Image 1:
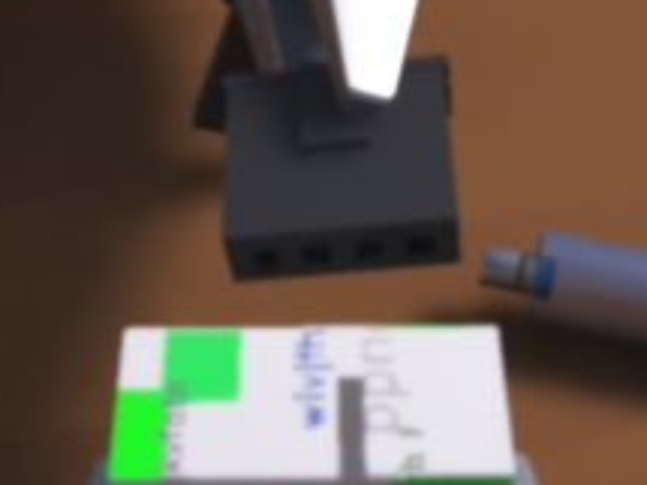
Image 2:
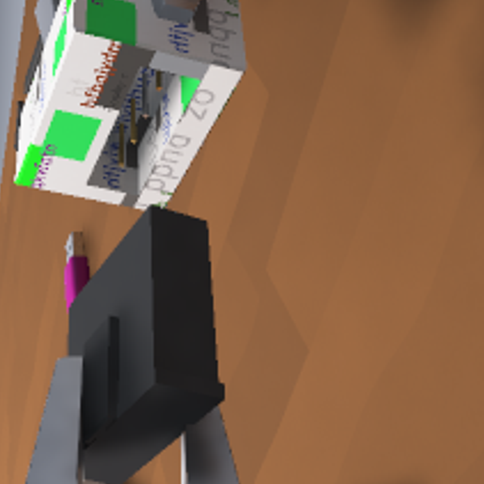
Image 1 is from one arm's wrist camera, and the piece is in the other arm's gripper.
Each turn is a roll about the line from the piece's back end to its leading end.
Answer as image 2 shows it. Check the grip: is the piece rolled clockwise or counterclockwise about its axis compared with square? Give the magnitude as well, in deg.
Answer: clockwise, 26 degrees
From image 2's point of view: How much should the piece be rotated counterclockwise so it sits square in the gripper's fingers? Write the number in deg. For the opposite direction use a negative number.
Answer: +26
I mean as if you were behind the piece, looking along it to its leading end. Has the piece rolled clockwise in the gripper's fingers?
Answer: yes
